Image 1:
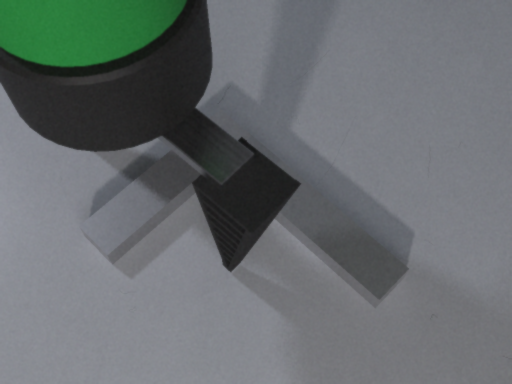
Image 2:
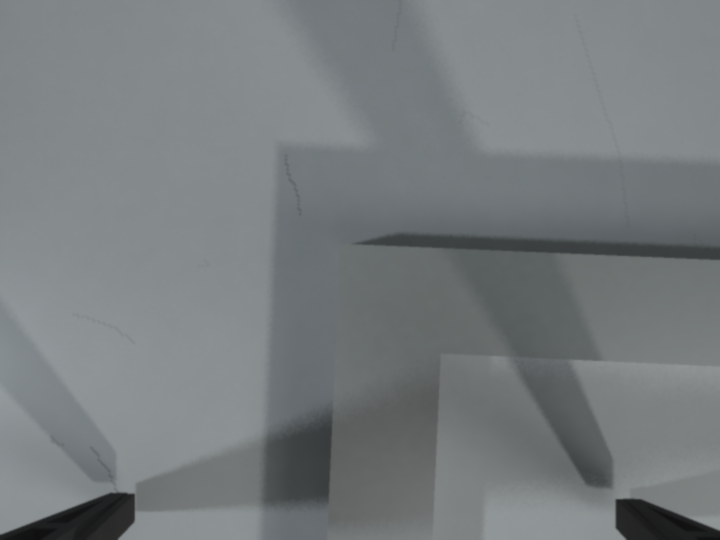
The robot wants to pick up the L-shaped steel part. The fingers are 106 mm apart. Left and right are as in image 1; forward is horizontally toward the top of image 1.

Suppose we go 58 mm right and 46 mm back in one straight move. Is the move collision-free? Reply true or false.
false
